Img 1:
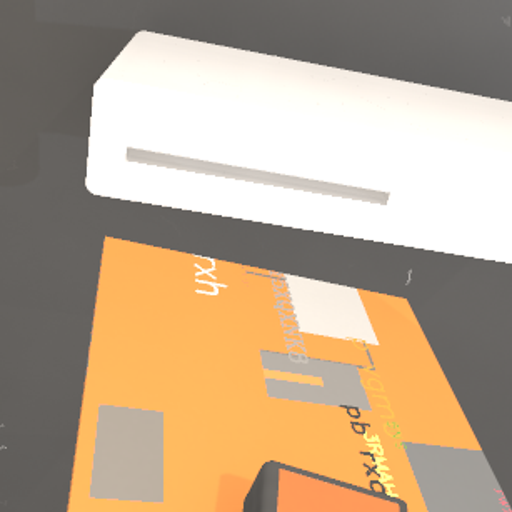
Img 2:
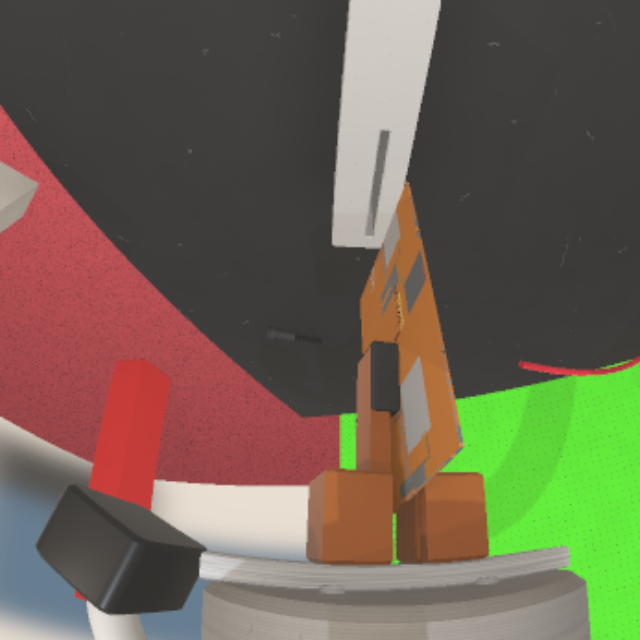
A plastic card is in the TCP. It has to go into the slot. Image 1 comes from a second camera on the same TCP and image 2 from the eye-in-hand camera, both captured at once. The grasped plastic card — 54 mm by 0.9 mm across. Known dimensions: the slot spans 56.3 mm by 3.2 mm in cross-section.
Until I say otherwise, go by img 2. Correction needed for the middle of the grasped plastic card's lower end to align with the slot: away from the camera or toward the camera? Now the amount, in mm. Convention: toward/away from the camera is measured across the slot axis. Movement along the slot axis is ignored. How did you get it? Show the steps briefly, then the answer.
Img 2: tip at (382, 247), slot at (376, 189)
Img 1: tip at (267, 271), slot at (260, 178)
Let g be the gap along the axis, d the offset away from img 2's camera, and s the offset to the right in img 2
s ≈ 0.9 mm
In img 2 it looks 19.6 mm out along the axis: 0.69 g + 0.73 d = 19.6
In img 1 it looks 2.7 mm across the axis (right is positive): -1.0 d + 0.06 s = 2.7
Solving: g = 31.2 mm, d = -2.6 mm
Answer: Away, 2.6 mm

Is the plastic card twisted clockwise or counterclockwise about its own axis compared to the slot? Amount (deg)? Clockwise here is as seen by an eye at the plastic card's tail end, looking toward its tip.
Clockwise, 11 deg

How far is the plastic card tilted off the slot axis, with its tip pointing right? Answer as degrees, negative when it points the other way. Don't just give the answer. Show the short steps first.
Tip at (382, 247)
50 mm back along its center line: (395, 369)
If it were straight, that would be at (389, 384)
The difference has a component of 6.4 px right
At about 3.72 px/mm, that's 6.4 / 3.72 = 1.7 mm
Its tail end leans asin(1.7 / 50) = 2° that way, so its tip points left
Answer: -2

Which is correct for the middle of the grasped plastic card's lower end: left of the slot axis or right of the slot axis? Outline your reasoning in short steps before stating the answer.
Tip at (382, 247), slot at (376, 189)
Gap along the axis ≈ 31.3 mm
Pushed straight in, it lands at (378, 184)
Its miss has a component of 2.3 px right
Scale that way ≈ 2.57 px/mm
Offset = 2.3 / 2.57 = 0.9 mm
Answer: Right

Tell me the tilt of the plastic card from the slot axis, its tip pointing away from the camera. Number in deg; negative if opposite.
10
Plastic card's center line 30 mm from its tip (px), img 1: (301, 419)
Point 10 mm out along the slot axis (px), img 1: (257, 202)
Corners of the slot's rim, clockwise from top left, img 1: (126, 148), (390, 194), (386, 207), (124, 162)
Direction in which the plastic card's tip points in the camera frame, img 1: [-0.20, -0.44, 0.88]
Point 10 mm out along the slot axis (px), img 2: (377, 207)
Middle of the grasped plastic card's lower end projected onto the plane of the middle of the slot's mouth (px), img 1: (272, 182)
